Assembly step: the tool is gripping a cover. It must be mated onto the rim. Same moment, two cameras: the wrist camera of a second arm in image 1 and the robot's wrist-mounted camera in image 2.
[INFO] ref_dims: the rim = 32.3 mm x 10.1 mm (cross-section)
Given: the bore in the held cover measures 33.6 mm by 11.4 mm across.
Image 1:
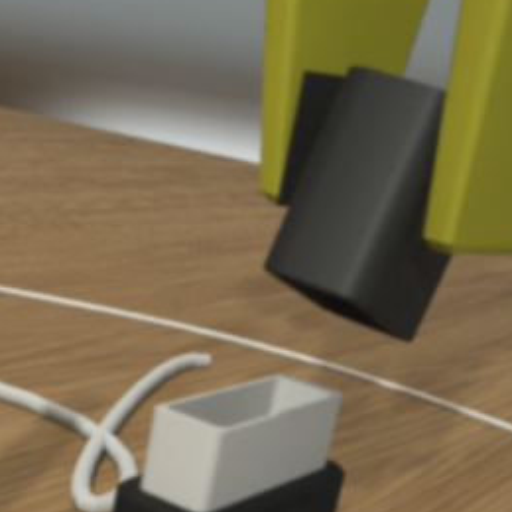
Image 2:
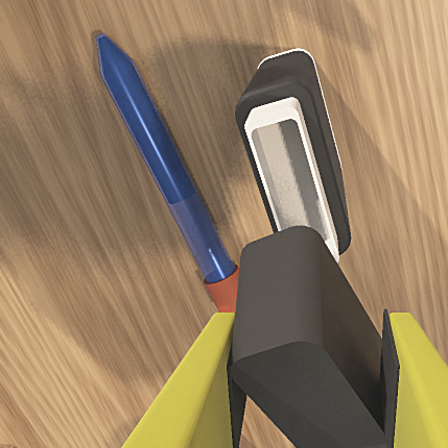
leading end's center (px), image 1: [342, 309]
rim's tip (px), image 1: [254, 400]
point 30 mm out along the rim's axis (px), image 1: [305, 161]
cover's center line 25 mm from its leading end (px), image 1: [421, 131]
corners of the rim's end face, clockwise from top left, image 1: [149, 407], [283, 373], [346, 394], [218, 433]
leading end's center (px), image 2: [316, 301]
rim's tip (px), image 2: [294, 196]
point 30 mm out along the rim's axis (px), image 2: [289, 258]
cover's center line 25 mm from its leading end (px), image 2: [320, 411]
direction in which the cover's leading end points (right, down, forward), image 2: [-0.02, -0.72, 0.69]
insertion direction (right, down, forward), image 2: [0.00, -0.47, 0.88]
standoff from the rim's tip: 10.6 mm
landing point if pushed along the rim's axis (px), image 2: [316, 278]
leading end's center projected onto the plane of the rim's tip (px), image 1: [324, 383]

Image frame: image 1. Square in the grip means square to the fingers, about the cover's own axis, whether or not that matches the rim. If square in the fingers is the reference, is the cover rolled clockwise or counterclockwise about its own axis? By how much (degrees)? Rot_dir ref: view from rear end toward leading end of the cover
counterclockwise, 25°

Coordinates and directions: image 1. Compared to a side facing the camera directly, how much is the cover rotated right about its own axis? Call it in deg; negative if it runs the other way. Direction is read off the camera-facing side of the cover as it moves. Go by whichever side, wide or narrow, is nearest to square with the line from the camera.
-15

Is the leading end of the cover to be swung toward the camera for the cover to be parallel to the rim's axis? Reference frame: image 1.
no

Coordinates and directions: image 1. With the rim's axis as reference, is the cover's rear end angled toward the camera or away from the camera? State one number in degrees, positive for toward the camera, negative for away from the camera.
-14

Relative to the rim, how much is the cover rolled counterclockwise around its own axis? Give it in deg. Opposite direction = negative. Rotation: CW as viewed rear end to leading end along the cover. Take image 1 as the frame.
9

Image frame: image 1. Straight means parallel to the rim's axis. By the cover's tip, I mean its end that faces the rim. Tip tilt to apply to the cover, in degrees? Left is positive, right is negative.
-11°

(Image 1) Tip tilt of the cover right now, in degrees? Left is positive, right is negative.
+11°

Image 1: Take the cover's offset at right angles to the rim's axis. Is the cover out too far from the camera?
Yes

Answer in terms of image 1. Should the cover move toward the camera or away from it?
toward

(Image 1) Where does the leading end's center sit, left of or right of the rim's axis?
right

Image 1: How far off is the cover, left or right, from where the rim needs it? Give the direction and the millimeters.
8.6 mm right

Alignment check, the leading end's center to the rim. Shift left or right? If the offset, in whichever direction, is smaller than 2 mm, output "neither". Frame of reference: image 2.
left

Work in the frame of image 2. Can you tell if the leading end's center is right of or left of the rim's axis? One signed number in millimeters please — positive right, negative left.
4.8

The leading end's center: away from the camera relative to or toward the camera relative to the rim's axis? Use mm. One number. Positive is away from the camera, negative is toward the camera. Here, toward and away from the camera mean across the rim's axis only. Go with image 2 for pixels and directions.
17.3

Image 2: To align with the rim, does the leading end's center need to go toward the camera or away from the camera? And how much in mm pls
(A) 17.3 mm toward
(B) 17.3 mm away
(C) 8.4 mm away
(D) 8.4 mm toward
A
